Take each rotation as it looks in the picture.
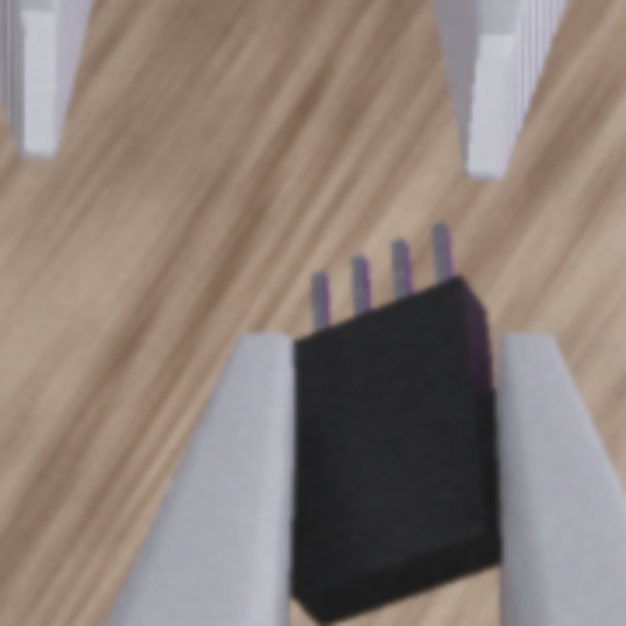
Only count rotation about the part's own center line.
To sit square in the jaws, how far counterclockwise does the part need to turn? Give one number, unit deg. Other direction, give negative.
-27.4
